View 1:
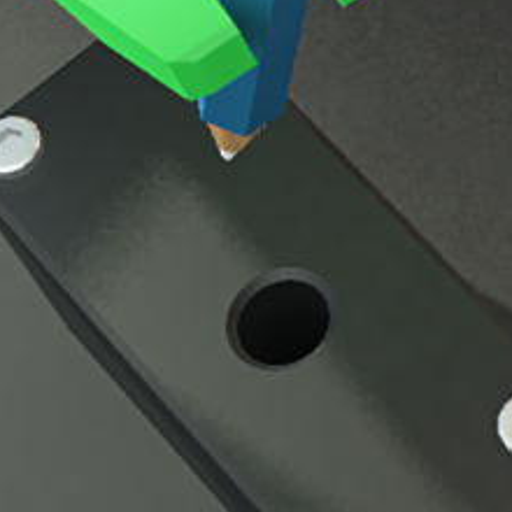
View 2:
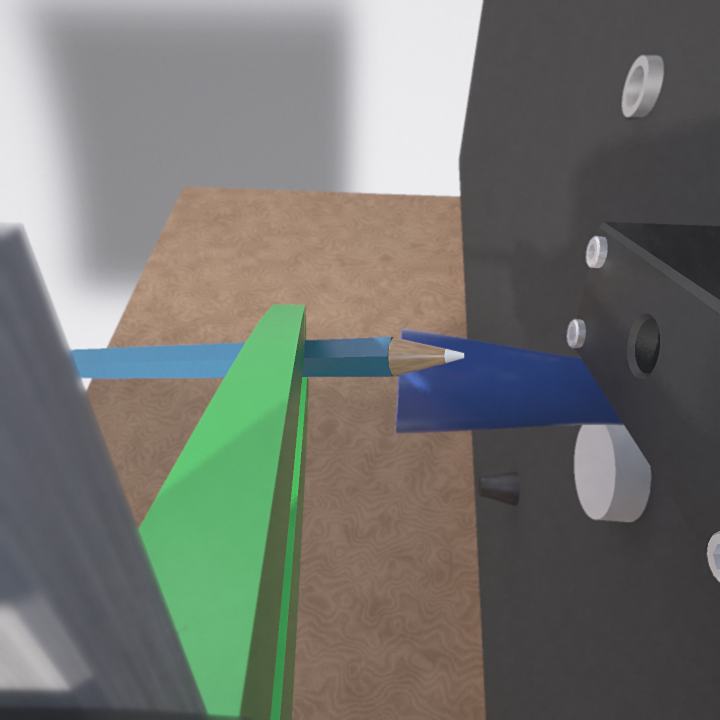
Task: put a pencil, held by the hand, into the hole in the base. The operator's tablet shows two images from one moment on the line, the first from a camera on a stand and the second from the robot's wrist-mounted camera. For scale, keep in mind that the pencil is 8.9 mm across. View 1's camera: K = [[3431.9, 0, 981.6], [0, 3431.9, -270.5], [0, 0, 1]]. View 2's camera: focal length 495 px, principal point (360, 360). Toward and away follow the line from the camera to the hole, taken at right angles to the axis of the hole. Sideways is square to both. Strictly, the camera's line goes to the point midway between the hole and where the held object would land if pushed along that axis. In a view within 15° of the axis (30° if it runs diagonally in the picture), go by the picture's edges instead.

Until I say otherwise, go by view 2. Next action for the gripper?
Swing the pencil's rear end 5° up in the image and 19° towards the camera, pivoting on its leading end. Move the pencil 4 mm up in the image and 1 mm towards the camera. Then push it straight in.
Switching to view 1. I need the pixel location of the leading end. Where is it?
(227, 155)
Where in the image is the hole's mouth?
(281, 318)
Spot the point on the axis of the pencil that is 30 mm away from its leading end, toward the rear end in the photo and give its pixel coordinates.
(254, 17)
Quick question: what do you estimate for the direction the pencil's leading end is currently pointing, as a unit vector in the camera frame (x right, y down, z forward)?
[-0.26, 0.52, 0.82]
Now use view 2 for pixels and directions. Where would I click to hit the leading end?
(464, 355)
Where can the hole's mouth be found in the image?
(642, 346)
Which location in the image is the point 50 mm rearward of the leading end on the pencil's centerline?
(242, 360)
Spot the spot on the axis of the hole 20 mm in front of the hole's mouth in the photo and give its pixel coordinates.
(529, 340)
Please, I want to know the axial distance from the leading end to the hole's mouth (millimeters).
31 mm
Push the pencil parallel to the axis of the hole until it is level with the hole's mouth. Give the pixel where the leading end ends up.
(638, 365)
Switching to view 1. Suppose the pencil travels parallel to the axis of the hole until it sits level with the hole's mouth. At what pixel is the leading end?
(303, 291)
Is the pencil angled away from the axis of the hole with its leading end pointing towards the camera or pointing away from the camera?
Away
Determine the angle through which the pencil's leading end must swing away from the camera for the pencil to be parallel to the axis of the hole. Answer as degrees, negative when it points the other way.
-12
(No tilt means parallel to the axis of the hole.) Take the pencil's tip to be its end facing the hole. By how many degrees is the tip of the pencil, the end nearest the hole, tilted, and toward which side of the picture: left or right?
15° to the left
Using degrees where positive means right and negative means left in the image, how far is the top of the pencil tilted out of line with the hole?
15°
